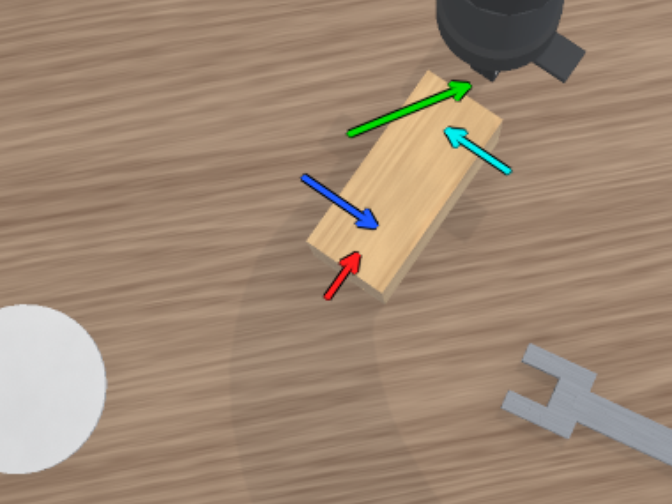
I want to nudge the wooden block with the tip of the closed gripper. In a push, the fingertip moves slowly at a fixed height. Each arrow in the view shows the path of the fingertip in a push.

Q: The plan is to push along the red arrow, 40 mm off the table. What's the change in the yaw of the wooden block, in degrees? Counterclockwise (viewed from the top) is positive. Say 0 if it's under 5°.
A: 0
